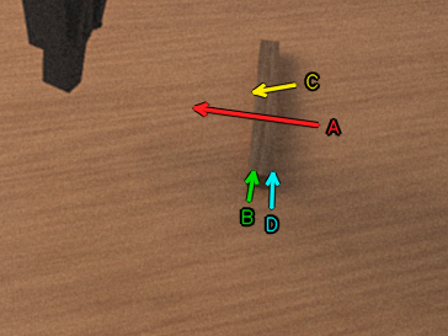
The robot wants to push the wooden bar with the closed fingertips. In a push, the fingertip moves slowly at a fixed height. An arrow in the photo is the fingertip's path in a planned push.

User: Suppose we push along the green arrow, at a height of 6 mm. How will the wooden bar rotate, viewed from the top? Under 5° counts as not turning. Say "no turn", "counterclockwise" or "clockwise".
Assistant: no turn
